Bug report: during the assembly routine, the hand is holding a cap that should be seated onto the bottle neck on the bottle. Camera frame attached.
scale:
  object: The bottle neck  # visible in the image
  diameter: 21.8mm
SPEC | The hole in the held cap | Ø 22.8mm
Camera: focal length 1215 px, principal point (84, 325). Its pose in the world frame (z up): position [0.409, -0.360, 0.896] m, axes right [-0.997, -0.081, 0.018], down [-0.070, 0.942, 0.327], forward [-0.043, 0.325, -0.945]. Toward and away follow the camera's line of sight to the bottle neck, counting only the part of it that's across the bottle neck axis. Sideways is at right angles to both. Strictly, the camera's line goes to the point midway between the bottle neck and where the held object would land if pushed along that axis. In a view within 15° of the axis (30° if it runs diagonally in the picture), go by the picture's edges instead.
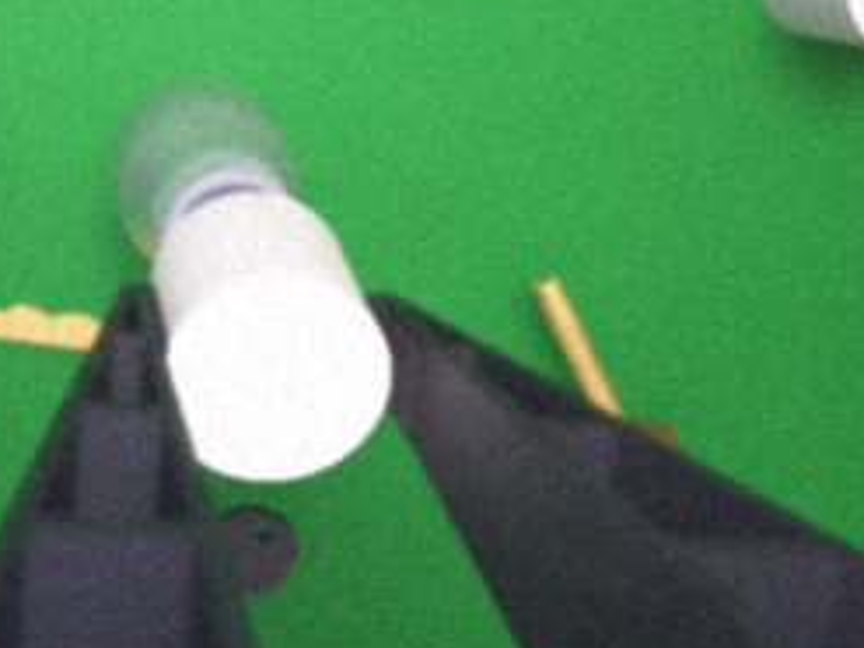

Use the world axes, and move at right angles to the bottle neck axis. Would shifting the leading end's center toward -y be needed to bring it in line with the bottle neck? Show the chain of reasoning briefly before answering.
Move to the right ≈ 1.0 mm, along [-0.85, -0.53, 0.00]
Move away from the viewer ≈ -0.8 mm, along [-0.53, 0.85, 0.00]
y: 1.0 × -0.53 + -0.8 × 0.85 = -1.2 mm
Final answer: yes
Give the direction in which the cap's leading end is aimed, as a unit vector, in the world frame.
[-0.01, -0.13, -0.99]
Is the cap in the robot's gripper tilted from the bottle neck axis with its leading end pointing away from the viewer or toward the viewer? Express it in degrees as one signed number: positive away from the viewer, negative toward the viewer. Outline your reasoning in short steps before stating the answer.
If it were straight, the cap would be seen about 19° from end-on
It's seen about 26° from end-on
Its rear end leans 26 - 19 = 7° away from the viewer, so its leading end points toward the viewer
Final answer: -7
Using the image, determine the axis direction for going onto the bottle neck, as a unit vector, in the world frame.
[0.00, 0.00, -1.00]
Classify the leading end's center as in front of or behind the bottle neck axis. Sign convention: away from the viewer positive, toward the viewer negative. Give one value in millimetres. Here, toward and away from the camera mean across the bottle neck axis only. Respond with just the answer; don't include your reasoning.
+0.8
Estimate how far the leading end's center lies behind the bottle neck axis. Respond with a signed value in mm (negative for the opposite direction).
+0.8
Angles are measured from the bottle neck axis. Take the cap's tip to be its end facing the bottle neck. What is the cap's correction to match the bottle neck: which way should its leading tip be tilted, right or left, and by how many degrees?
Left, 5 degrees
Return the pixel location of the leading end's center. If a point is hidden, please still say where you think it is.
(247, 283)
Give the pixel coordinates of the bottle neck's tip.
(233, 240)
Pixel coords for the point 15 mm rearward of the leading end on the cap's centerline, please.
(260, 332)
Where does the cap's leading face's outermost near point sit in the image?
(205, 203)
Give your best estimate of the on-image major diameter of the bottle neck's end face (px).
137 px
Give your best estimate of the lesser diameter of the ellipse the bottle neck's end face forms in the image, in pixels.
129 px
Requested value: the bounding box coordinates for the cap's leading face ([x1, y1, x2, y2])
[150, 192, 343, 368]
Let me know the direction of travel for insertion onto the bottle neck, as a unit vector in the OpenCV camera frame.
[-0.02, -0.33, 0.94]
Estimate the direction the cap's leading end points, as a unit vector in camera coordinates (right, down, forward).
[0.01, -0.45, 0.89]
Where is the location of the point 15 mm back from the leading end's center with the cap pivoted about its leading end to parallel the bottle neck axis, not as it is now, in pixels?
(264, 318)
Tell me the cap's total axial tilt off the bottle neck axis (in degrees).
8°
